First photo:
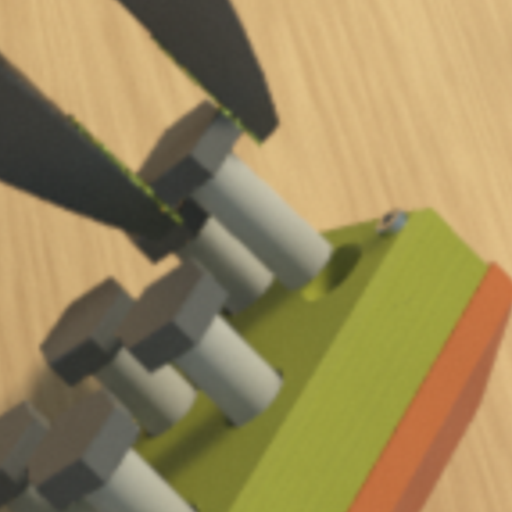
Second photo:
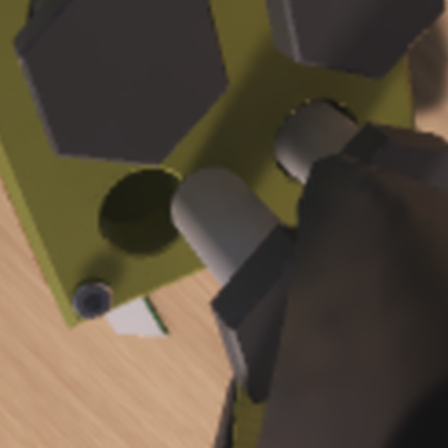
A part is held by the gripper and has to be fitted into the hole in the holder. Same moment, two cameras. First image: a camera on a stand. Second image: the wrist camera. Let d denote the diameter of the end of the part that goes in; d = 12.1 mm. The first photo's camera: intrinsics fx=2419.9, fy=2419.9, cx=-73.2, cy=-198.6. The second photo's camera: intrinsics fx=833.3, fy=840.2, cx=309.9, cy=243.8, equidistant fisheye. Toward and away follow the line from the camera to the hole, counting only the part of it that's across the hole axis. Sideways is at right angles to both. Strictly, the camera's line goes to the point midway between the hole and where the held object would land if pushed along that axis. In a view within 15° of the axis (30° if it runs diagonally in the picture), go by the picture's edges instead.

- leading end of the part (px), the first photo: (308, 266)
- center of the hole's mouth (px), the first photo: (332, 270)
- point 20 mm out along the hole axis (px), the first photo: (263, 200)
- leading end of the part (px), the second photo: (209, 204)
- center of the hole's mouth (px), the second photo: (147, 213)
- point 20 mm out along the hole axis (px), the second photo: (189, 281)
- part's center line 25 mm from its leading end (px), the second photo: (277, 281)
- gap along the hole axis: 0 mm
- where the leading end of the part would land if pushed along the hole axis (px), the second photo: (208, 203)
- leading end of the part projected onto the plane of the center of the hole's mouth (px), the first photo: (309, 267)

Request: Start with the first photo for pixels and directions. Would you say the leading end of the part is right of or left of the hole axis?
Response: left

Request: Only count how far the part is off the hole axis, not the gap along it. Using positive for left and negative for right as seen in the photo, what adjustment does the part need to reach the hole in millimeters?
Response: -3 mm

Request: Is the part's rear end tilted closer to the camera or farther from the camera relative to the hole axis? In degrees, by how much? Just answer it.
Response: 0°

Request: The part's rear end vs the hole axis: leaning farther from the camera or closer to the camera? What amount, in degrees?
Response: 0°

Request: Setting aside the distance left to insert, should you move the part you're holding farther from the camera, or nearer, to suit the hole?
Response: Nearer

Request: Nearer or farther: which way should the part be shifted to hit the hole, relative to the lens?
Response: Nearer

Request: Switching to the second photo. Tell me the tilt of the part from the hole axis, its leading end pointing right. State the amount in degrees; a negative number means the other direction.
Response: -2
